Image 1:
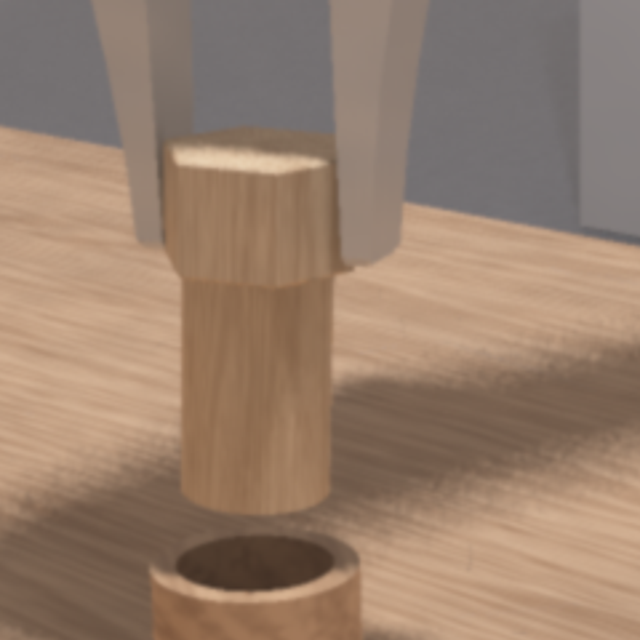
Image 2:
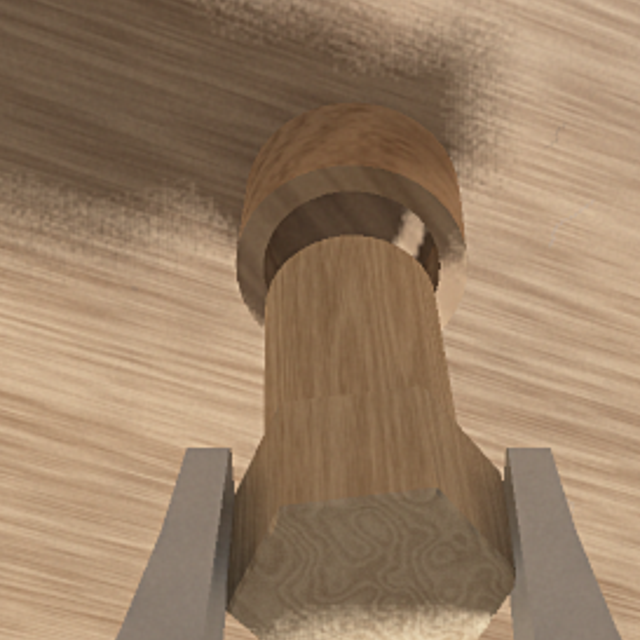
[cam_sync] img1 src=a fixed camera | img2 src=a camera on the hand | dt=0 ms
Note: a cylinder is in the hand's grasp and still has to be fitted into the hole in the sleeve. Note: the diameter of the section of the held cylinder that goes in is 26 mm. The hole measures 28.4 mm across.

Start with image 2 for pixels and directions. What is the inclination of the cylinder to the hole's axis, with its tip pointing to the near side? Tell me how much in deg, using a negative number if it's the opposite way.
0
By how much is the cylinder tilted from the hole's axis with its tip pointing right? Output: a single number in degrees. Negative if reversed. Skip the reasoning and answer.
-3
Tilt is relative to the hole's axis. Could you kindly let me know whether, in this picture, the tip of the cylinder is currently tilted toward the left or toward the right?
The tip is tilted toward the left.
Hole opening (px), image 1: x=254, y=563
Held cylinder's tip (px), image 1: x=255, y=488
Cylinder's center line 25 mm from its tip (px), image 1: x=256, y=352
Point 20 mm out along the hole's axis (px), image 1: x=250, y=455
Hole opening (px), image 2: x=351, y=270
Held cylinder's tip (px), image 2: x=351, y=310
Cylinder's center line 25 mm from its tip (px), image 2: x=358, y=409
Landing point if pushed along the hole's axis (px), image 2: x=351, y=264
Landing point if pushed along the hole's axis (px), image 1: x=258, y=560
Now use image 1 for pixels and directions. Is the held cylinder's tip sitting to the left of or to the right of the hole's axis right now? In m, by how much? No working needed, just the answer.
0.0006 m right
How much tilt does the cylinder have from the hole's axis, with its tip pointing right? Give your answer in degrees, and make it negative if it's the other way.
-3
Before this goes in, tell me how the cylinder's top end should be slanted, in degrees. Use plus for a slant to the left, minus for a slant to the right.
+3°
